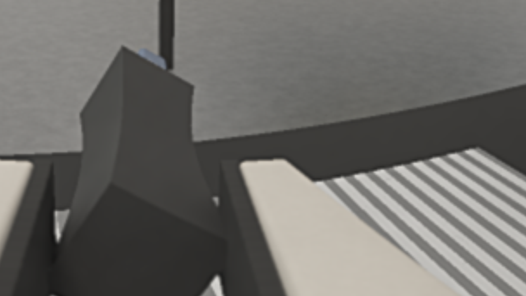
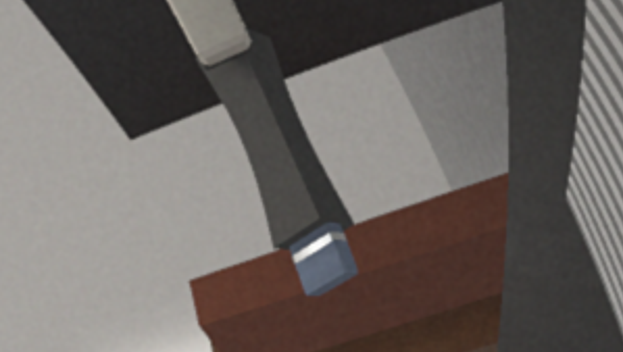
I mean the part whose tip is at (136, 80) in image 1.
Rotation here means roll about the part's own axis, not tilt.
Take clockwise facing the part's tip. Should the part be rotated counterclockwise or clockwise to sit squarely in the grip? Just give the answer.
Clockwise
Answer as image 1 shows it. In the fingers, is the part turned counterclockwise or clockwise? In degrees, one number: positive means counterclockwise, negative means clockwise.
-31
